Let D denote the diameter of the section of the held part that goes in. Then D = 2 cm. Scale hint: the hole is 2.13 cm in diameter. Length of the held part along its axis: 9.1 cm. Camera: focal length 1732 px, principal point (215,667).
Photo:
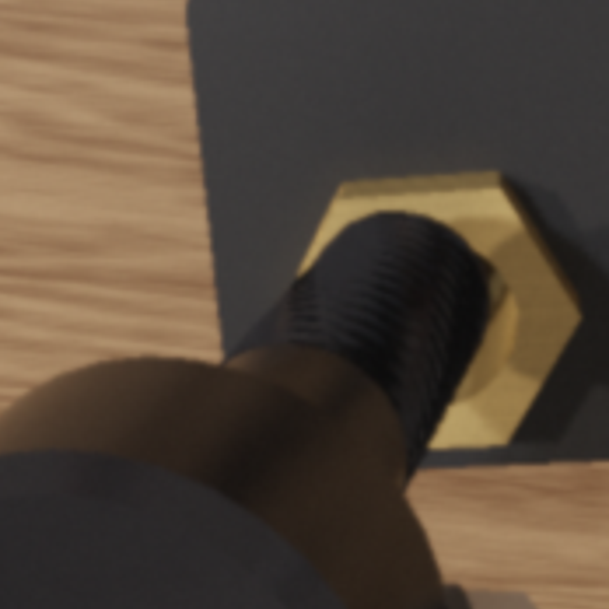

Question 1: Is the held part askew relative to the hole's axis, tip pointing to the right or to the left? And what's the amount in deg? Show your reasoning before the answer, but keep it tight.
Tip at (402,299)
50 mm back along its center line: (273,485)
If it were straight, that would be at (380,508)
The difference has a component of 108.5 px to the left
At about 12.25 px/mm, that's 108.5 / 12.25 = 8.9 mm
Its back end leans asin(8.9 / 50) = 10° that way, so its tip points to the right
So: Right, 10°
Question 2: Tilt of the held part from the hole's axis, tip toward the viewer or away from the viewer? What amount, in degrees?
Away, 1°
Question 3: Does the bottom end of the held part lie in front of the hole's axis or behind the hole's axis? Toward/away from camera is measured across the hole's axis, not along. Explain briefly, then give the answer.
Tip at (402,299), hole at (424,325)
Gap along the axis ≈ 18.1 mm
Pushed straight in, it lands at (407,246)
Its miss has a component of 78.6 px toward the viewer
Scale that way ≈ 8.36 px/mm
Offset = 78.6 / 8.36 = 9.4 mm
So: In front
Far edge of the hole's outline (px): (417,410)
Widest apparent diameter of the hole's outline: 183 px
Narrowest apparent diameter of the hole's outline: 172 px
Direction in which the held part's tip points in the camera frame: [0.30, -0.48, 0.82]
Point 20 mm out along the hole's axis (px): (420,391)
